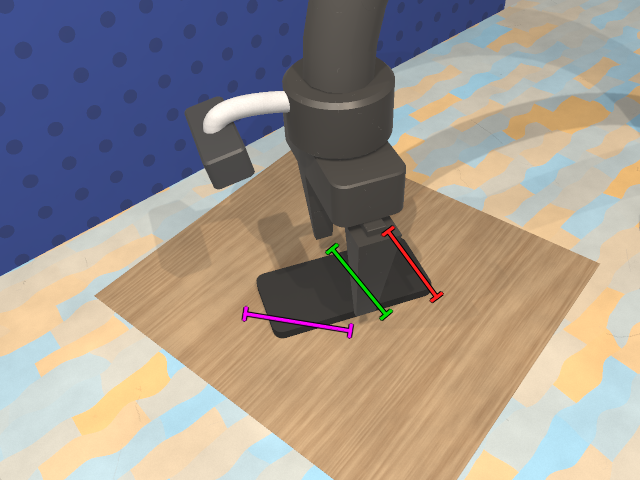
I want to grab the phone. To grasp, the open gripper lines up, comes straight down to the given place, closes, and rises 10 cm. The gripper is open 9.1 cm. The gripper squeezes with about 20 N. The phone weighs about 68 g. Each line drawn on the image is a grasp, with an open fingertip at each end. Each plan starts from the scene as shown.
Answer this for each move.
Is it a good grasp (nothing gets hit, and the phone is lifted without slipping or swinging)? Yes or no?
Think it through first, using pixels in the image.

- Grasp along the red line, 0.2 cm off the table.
Open fingertips: (388, 231) and (436, 297)
Way in: clear.
The fingers overlap it by 0.6 cm from their tips.
Width at the pads: 6.8 cm
Once gripped, the pads press on it head-on.
Weight: about 68 g
Center of mass: (343, 284), 6.8 cm horizontally from the middle of where it's gripped
The pads can hold that.
Answer: Yes

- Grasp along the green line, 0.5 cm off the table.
Open fingertips: (332, 248) and (386, 314)
Way in: clear.
The fingers overlap it by 0.4 cm from their tips.
Width at the pads: 7.2 cm
Once gripped, the pads press on it about 10° from head-on.
Weight: about 68 g
Center of mass: (343, 284), 1.3 cm horizontally from the middle of where it's gripped
The pads can hold that.
Answer: Yes
